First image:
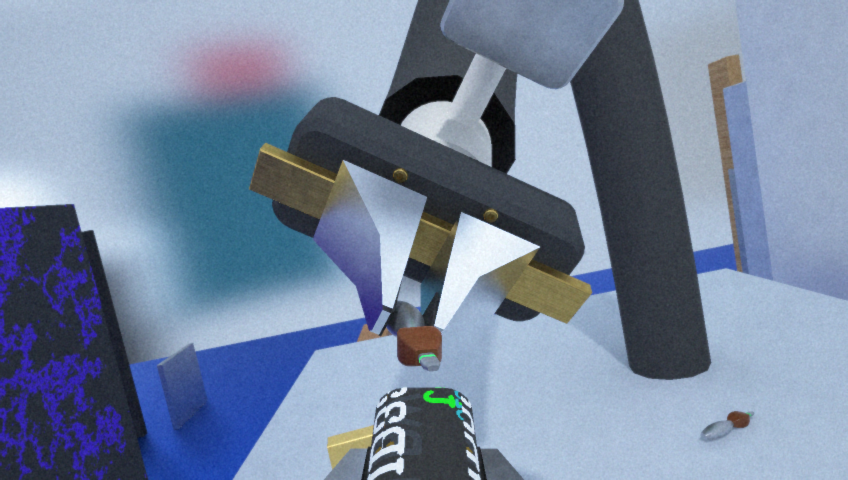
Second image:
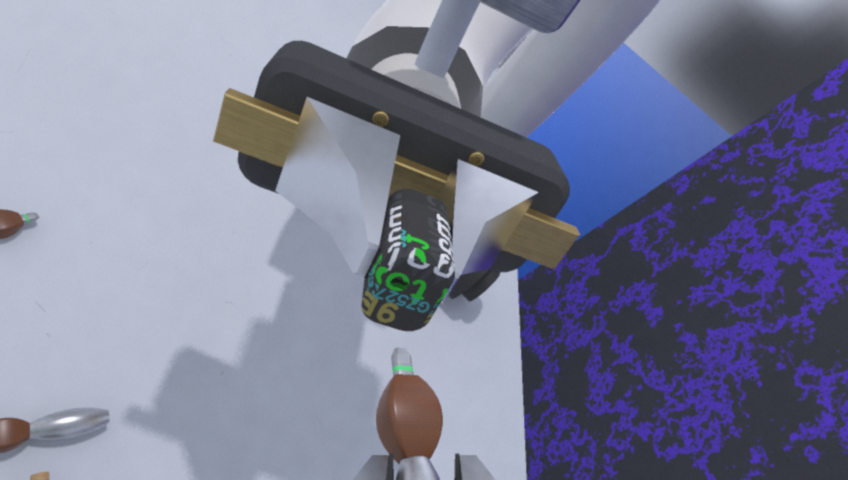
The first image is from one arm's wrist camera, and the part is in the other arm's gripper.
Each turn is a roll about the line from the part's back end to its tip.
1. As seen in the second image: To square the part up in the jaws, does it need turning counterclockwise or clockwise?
Counterclockwise
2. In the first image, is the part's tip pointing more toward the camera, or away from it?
Toward
